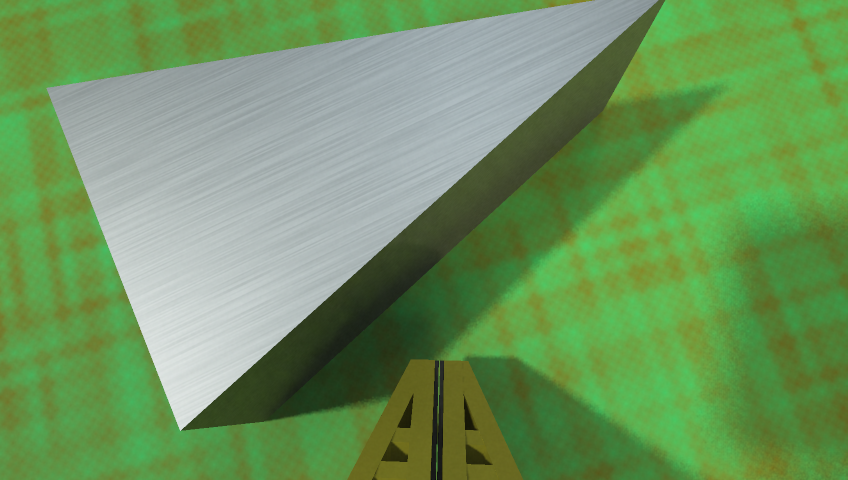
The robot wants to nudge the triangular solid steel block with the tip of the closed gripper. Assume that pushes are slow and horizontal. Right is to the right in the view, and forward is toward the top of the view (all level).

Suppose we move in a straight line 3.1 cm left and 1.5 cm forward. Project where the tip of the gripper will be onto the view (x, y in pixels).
[258, 313]

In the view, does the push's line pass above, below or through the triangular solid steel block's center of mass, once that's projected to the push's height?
Below it

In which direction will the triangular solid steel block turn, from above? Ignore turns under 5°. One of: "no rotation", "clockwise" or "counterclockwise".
clockwise
